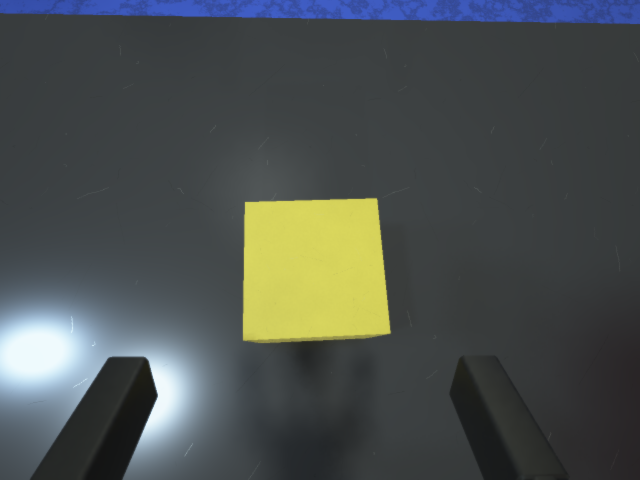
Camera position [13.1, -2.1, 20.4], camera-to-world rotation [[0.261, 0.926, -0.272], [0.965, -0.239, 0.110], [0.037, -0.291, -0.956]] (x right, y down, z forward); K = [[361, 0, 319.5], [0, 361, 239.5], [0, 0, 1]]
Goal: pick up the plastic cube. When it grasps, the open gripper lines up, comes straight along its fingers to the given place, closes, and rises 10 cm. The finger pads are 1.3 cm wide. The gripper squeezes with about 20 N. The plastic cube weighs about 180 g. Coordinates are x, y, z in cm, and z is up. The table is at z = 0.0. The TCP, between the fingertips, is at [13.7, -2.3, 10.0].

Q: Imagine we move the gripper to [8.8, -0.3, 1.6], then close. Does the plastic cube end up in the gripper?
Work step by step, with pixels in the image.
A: Open fingertips: [243, 260] and [394, 261]
Their height above the table: 1.6 cm
Way in: clear.
The fingers overlap it by 5.9 cm from their tips.
Width at the pads: 5.7 cm
Once gripped, the pads press on it head-on.
Weight: about 180 g
Center of mass: [313, 278]
The pads can hold that.
Answer: Yes.

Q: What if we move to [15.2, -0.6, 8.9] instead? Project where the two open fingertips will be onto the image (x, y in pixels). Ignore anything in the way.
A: [235, 409] and [509, 406]

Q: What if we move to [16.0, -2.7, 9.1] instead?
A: [163, 466] and [457, 462]

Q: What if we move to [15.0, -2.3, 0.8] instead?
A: [231, 390] and [392, 389]

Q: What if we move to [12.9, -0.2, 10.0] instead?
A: [227, 325] and [511, 325]

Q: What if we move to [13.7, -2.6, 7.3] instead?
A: [177, 374] and [415, 372]

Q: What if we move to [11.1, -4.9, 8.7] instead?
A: [73, 310] and [332, 310]

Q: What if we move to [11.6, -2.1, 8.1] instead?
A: [174, 304] and [415, 304]
